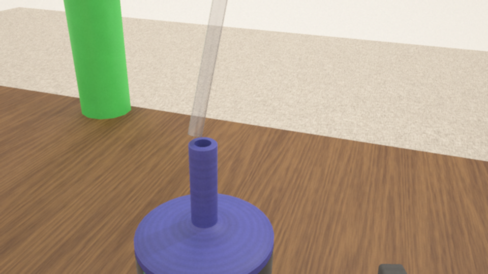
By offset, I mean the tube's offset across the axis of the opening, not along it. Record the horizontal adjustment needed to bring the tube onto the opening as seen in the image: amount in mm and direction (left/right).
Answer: 2.5 mm right
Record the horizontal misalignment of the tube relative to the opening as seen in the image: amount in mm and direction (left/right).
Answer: 2.5 mm left
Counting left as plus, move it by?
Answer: -2.5 mm
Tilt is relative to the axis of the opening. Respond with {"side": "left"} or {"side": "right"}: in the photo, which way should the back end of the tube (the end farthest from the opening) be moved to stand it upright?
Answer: {"side": "left"}
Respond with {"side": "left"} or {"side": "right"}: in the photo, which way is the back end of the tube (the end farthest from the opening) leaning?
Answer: {"side": "right"}
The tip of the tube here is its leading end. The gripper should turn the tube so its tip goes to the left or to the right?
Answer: So the tip goes to the right.
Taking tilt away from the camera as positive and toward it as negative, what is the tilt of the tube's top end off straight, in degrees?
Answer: +14°
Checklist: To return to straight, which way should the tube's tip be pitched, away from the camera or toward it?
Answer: The tip should be pitched 14° away from the camera.
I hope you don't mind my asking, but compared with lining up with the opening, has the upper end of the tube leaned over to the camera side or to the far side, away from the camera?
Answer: Far side
